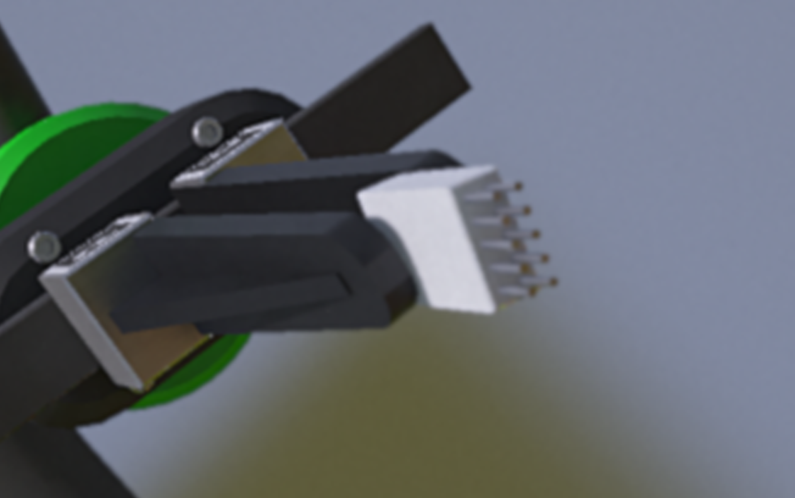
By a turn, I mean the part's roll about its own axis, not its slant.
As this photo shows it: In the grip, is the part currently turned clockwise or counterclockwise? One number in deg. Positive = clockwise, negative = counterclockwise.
12.6
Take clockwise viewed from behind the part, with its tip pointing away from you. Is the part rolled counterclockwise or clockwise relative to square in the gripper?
counterclockwise
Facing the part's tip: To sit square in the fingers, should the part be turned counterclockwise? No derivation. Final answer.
yes
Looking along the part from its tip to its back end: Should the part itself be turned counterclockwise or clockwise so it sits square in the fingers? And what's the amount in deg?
counterclockwise, 12.6 deg
